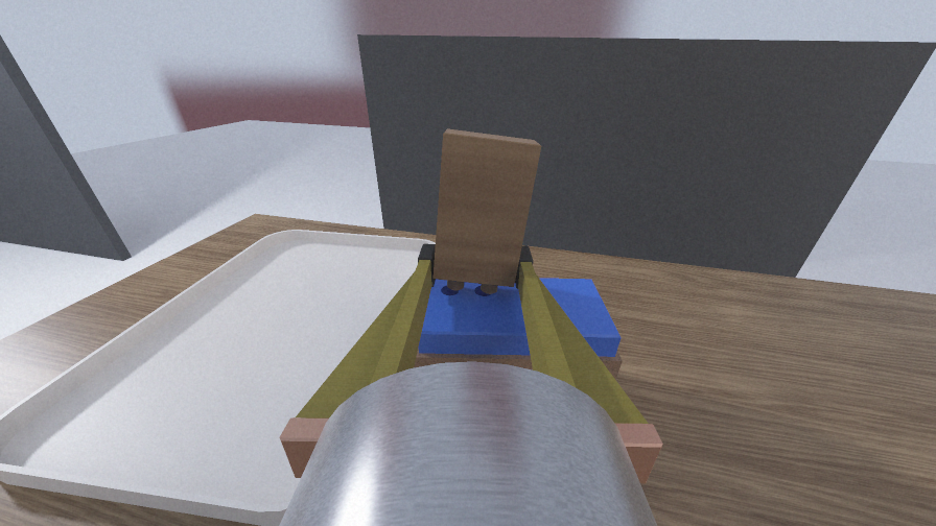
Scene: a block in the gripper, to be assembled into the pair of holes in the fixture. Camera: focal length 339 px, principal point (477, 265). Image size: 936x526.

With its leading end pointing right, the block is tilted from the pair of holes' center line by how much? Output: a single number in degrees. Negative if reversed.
-6

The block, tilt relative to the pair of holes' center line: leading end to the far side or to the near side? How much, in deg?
5 degrees to the near side

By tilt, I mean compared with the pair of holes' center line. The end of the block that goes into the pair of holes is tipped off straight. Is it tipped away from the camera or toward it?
toward

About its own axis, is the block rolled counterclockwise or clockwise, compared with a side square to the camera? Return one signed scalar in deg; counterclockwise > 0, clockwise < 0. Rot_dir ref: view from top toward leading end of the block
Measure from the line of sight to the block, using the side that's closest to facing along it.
3

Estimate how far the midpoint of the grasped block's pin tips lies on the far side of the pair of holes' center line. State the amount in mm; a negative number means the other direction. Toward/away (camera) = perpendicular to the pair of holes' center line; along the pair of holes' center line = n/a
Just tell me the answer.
0

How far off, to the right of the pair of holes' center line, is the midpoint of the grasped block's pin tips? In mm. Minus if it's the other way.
2

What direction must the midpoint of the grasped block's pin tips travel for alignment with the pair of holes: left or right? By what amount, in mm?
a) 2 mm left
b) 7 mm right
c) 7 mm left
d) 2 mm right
a
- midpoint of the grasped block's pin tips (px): (472, 288)
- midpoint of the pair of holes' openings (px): (467, 290)
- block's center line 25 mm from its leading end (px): (478, 242)
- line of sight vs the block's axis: 59 degrees
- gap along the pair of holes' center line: 1 mm
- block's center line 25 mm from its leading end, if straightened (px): (472, 244)
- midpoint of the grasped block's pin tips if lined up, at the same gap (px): (467, 288)
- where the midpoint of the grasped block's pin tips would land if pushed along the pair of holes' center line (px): (472, 290)
